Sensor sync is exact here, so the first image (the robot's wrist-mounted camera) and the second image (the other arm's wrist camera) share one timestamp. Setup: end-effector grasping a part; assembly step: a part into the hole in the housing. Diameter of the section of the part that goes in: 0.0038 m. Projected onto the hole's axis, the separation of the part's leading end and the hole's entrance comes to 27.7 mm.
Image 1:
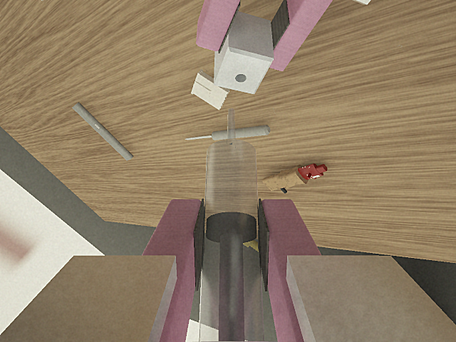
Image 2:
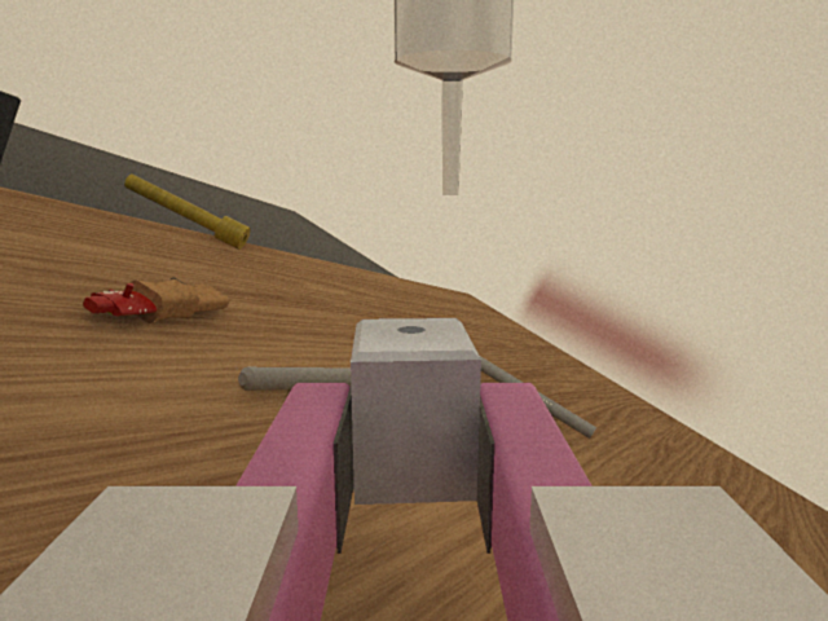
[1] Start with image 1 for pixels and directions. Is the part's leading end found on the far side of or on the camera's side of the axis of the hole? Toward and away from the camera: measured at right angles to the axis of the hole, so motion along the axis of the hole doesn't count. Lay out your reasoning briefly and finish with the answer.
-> Image 1: tip at [231, 110], hole at [240, 78]
Image 2: tip at [450, 194], hole at [411, 329]
Let g be the gap along the axis, d the offset away from image 1's camera, and s the offset to the right in image 1
s ≈ -4.8 mm
In image 1 it looks 14.0 mm out along the axis: 0.7 g + 0.71 d + 0.01 s = 14.0
In image 2 it looks 25.3 mm out along the axis: 0.96 g + 0.25 d - 0.1 s = 25.3
Solving: g = 27.9 mm, d = -7.7 mm
=> camera's side

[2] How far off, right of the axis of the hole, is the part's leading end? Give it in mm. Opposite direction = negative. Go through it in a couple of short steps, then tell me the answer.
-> Tip at [231, 110], hole at [240, 78]
Gap along the axis ≈ 27.7 mm
Pushed straight in, it lands at [231, 67]
Its miss has a component of 9.5 px left
Scale that way ≈ 1.96 px/mm
Offset = 9.5 / 1.96 = 4.8 mm
=> -4.8

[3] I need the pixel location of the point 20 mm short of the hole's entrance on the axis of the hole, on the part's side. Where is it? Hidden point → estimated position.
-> [241, 108]

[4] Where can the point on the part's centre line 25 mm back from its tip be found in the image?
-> [231, 157]

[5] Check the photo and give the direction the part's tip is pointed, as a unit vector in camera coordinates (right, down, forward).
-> [0.00, -0.88, 0.48]

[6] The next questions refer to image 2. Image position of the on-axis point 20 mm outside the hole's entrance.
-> [411, 232]

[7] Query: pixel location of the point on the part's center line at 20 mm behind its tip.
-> [452, 80]

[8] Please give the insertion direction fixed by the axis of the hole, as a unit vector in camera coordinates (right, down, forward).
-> [0.00, 0.97, 0.23]

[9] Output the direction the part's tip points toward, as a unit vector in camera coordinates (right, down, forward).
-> [0.00, 0.97, 0.23]

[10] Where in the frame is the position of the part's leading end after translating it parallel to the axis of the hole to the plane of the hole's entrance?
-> [448, 336]

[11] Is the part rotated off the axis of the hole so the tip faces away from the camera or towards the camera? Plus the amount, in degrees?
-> 0 deg

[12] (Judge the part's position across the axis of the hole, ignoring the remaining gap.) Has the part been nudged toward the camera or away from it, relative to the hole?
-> Toward it

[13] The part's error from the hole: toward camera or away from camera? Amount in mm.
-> Toward camera, 5.1 mm.
